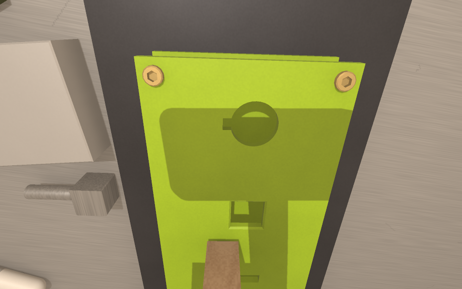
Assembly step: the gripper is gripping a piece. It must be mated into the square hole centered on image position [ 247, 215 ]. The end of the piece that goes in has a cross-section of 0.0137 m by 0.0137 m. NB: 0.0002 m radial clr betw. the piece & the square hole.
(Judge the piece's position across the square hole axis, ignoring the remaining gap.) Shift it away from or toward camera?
Toward

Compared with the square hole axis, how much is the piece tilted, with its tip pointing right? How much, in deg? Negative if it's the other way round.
0

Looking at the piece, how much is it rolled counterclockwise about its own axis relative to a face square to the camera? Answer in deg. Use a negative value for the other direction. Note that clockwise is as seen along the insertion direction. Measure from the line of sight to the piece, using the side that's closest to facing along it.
0
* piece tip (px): [222, 251]
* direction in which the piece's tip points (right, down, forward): [-0.02, -0.43, 0.90]
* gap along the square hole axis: 2.2 mm
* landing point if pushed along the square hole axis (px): [222, 247]
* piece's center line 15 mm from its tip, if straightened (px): [221, 283]
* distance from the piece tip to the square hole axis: 21.6 mm
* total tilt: 0°
